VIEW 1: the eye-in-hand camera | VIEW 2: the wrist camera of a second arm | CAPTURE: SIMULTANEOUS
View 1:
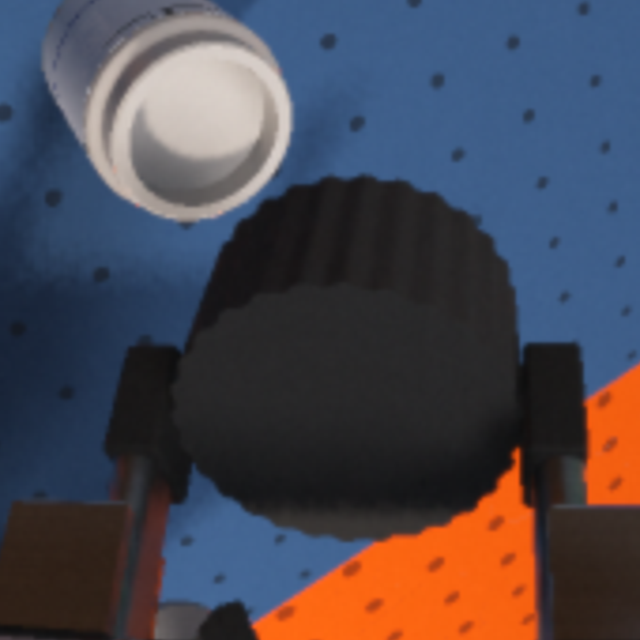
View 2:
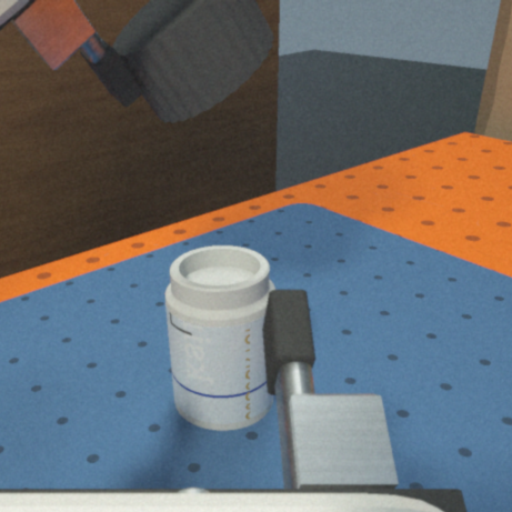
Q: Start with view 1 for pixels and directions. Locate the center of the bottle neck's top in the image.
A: (205, 134)
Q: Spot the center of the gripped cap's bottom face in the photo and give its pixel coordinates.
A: (362, 309)
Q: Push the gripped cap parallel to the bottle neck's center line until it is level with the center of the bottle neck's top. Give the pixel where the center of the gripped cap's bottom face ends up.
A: (204, 137)
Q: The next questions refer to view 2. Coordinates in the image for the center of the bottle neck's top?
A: (219, 265)
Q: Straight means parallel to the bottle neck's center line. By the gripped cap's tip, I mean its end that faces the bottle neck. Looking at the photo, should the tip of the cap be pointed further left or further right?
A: It should be pointed further left.
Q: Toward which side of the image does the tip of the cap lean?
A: Right
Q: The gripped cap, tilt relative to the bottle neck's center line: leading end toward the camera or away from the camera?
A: Away
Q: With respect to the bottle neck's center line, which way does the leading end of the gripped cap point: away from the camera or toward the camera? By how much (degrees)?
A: Away, 13°
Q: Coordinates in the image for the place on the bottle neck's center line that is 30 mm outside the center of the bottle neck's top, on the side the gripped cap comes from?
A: (217, 196)
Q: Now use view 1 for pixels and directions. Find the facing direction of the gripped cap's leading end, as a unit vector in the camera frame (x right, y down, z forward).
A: [0.00, -0.68, 0.73]
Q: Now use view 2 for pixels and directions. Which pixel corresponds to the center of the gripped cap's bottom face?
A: (213, 75)
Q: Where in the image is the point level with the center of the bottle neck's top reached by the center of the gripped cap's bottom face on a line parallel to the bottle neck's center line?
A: (219, 266)
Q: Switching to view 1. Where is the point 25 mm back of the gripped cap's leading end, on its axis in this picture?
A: (345, 421)
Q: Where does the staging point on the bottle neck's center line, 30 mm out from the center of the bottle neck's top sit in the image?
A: (256, 190)
